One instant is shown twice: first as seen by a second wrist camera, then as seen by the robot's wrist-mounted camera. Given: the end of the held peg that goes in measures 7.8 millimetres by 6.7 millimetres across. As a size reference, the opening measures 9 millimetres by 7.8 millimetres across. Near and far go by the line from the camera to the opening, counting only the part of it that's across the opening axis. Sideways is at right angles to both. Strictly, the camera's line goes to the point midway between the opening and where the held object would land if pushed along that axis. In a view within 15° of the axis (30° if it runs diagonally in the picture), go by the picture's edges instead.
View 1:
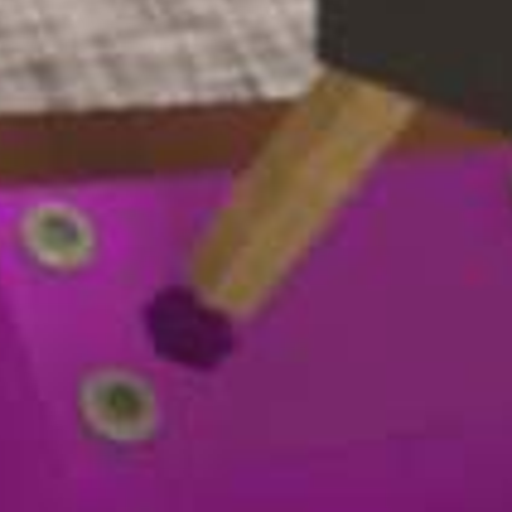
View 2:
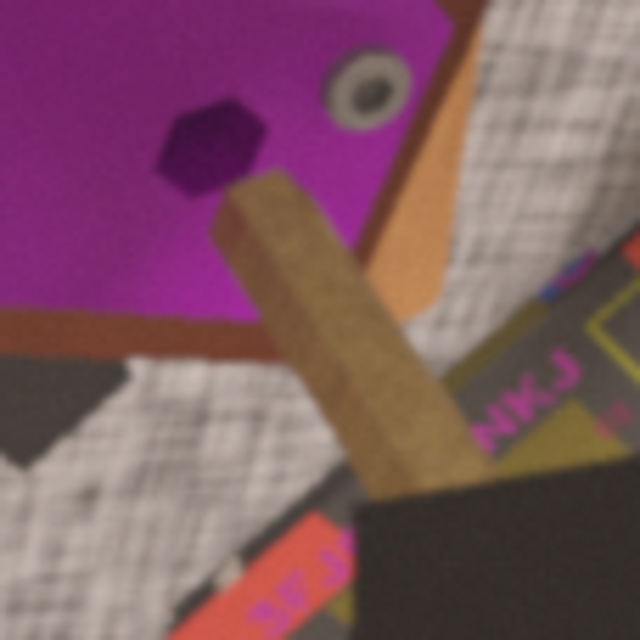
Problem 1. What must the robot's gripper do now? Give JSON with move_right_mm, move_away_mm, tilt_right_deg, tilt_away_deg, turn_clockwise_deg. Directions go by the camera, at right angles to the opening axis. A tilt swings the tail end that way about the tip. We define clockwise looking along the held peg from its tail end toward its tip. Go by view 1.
{"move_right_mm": -0.2, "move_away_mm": 0.2, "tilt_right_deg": 0, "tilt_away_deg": 0, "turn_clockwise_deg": 0}
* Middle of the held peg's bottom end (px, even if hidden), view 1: (227, 280)
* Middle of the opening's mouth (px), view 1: (188, 327)
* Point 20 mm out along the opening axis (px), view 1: (287, 195)
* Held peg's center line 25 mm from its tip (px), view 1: (362, 99)
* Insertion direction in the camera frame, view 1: [-0.42, 0.65, 0.63]
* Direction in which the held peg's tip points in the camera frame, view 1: [-0.42, 0.65, 0.63]
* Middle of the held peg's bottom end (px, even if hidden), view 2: (256, 210)
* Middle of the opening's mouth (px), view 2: (211, 148)
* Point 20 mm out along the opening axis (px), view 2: (324, 320)
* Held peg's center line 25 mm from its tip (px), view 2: (409, 443)
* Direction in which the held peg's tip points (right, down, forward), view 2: [-0.41, -0.67, 0.62]
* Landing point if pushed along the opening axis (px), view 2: (213, 145)
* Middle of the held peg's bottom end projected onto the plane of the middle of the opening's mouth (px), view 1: (189, 330)
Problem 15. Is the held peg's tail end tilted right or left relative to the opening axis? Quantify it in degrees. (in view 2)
0.0 deg
